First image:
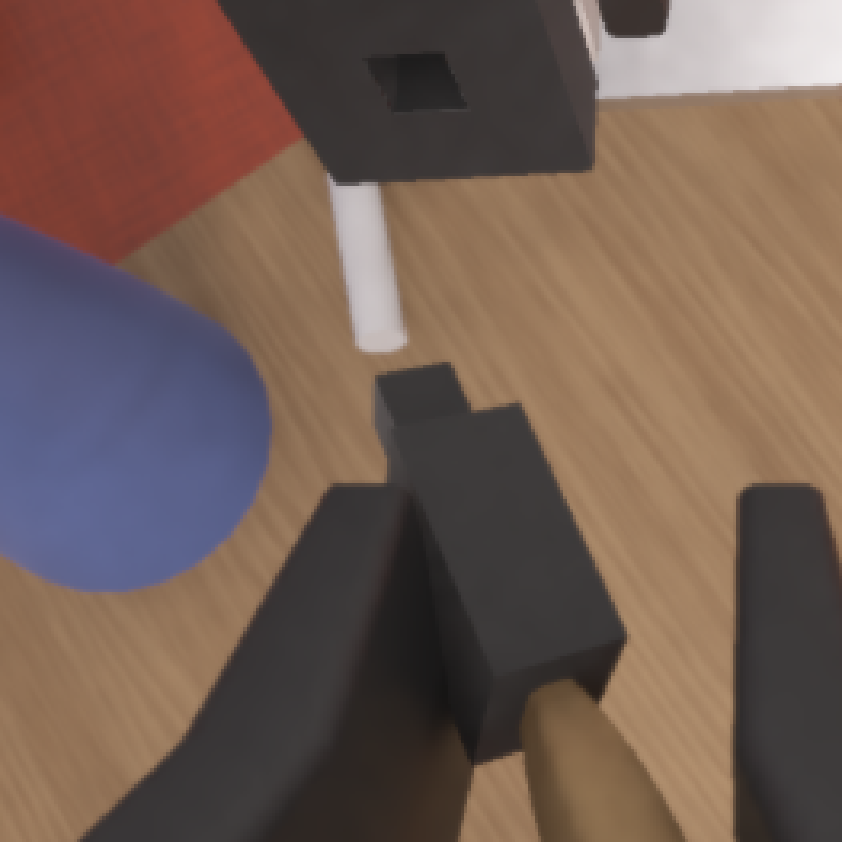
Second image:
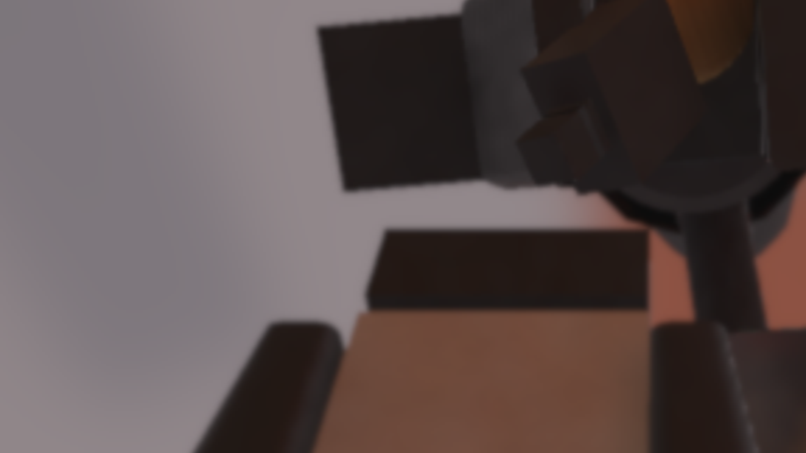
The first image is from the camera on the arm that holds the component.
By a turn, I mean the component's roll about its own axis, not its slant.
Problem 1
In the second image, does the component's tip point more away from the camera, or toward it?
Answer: Toward
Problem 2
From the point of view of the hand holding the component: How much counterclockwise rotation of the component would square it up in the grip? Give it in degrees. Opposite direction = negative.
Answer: +18
